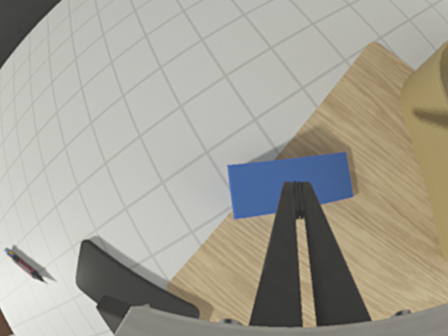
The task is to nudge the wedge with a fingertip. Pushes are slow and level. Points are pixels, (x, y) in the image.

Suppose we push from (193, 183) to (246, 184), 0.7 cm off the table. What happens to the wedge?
It slides along with almost no turn.

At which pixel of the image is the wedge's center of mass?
(278, 186)
